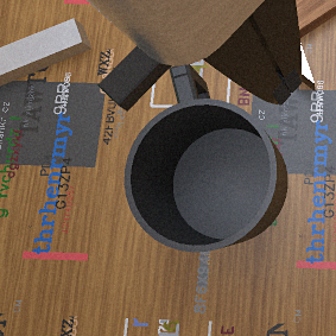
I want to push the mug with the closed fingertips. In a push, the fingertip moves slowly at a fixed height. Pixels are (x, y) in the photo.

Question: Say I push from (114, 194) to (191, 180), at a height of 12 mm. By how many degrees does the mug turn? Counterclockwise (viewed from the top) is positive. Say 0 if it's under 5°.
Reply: 0
